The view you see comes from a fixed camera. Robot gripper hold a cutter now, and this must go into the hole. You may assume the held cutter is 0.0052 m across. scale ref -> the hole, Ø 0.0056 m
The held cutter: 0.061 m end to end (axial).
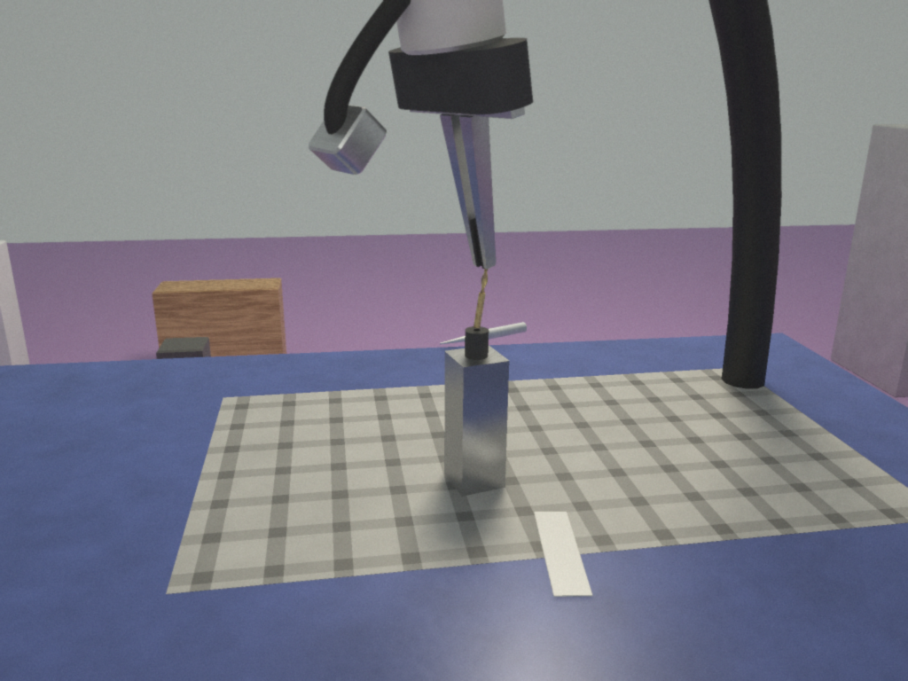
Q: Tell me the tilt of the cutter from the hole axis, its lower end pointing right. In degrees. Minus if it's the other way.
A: -8

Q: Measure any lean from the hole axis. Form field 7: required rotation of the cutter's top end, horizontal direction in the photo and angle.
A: Left, 8°

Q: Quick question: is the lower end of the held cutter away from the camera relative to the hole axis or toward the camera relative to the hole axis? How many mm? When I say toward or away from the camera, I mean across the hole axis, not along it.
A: Hard to tell from this view: probably between 13.0 mm toward and 2.0 mm toward. I'd look again from closer, or from another side.

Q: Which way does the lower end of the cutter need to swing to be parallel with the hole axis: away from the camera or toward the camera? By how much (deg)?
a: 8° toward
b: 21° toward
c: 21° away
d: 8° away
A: d

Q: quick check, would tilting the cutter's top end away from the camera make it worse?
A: yes
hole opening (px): (476, 330)
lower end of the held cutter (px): (476, 327)
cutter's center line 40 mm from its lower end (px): (484, 276)
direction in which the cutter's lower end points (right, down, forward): [-0.15, 0.97, 0.21]
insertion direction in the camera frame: [-0.01, 0.94, 0.33]
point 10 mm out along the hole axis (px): (477, 317)
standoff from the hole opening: 3.0 mm
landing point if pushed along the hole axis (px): (476, 331)
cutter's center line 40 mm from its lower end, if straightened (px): (477, 277)
